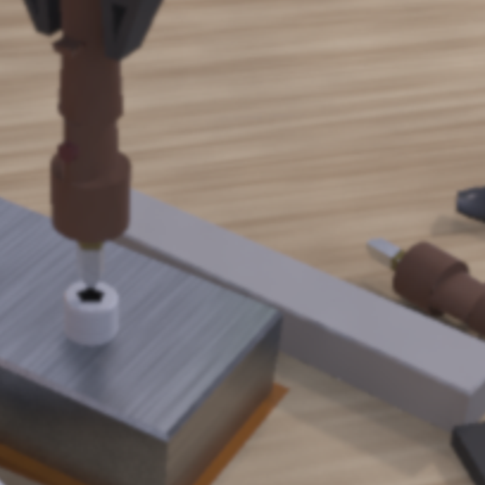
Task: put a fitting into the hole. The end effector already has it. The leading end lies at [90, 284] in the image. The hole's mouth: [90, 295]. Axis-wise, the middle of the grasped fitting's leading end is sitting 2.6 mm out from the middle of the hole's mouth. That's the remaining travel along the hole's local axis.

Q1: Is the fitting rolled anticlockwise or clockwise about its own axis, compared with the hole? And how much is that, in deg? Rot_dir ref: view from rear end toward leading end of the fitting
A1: Unclear from this view: somewhere between 22.0° clockwise and 11.0° anticlockwise. A closer look or another angle would help.
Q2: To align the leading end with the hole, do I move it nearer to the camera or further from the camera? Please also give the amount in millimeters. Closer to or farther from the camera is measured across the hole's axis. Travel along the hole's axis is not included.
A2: 0.0 mm
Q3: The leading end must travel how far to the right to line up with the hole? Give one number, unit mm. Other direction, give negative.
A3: 0.0
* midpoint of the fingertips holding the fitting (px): [88, 39]
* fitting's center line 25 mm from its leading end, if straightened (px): [90, 168]
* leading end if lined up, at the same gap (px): [90, 284]
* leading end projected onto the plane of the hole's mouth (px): [90, 295]
